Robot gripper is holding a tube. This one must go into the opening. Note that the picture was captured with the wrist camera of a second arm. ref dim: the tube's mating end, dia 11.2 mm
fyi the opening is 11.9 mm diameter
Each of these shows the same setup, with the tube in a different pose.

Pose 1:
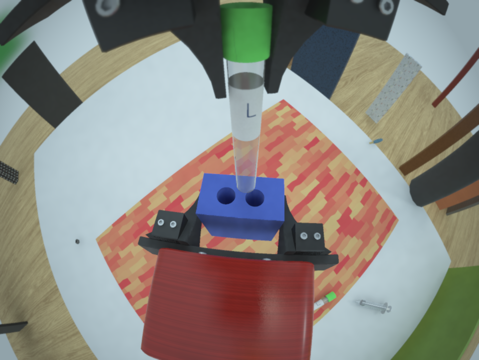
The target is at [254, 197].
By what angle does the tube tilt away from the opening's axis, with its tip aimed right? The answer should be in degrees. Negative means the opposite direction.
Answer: 0

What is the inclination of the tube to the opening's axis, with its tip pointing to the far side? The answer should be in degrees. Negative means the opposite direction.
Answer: 0

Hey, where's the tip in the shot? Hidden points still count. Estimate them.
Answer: [245, 185]

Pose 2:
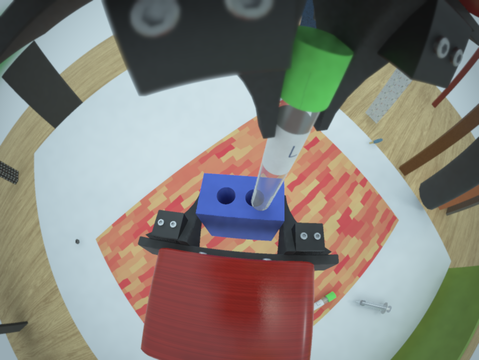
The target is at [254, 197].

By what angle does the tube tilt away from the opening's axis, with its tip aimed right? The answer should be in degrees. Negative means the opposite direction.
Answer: -4

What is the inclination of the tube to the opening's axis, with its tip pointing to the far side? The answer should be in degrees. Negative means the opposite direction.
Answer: 3

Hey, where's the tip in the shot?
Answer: [260, 202]

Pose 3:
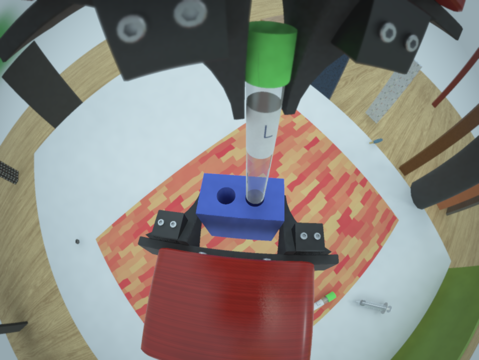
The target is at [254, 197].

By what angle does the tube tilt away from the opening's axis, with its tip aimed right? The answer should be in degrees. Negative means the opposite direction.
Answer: 0

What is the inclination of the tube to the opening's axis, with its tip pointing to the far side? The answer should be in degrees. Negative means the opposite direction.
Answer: 0

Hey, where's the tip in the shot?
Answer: [255, 196]

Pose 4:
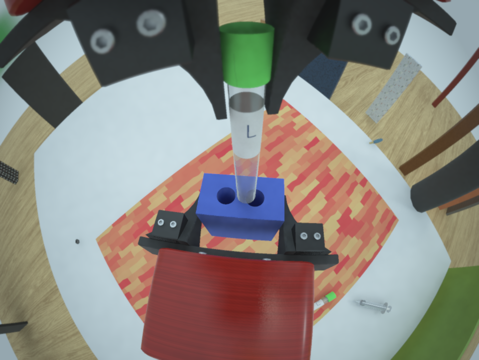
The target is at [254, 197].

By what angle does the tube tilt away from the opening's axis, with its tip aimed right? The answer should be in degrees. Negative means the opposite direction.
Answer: 0

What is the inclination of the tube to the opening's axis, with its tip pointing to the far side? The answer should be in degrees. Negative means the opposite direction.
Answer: 0

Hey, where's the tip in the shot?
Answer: [246, 195]

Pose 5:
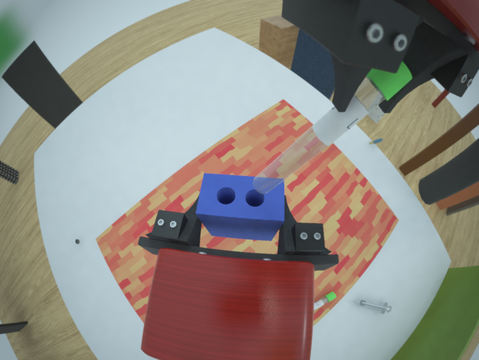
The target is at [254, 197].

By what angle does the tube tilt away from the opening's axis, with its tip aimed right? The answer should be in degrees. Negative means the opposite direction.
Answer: -31

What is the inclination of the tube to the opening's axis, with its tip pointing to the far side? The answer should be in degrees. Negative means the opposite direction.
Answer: -12

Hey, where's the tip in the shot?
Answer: [260, 185]

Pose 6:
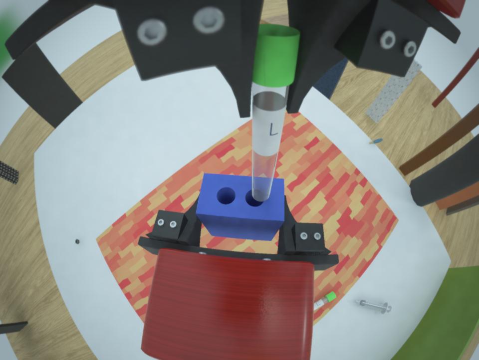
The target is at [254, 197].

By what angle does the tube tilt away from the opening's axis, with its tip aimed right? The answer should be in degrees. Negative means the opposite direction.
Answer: 1

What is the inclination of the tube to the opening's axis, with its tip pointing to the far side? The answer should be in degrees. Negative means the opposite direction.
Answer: 0

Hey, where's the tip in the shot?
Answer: [260, 193]

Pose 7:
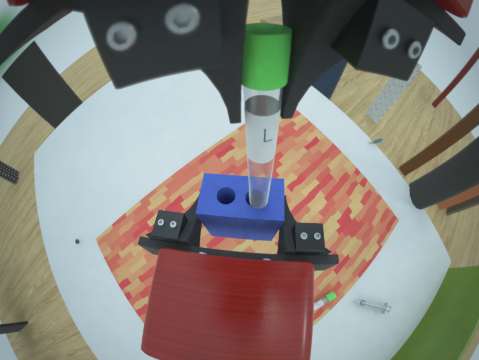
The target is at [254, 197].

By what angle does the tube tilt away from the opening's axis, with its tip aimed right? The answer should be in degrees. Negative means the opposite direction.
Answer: 2

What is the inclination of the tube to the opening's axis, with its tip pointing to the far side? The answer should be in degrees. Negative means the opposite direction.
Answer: -1

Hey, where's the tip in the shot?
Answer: [258, 200]

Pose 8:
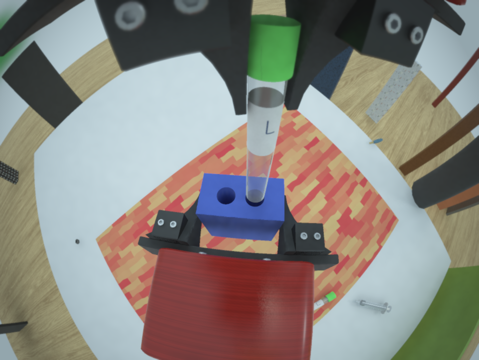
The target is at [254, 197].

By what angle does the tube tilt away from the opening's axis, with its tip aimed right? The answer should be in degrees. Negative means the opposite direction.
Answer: 0

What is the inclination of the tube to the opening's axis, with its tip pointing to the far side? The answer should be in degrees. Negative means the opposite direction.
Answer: 0

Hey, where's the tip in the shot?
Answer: [255, 194]
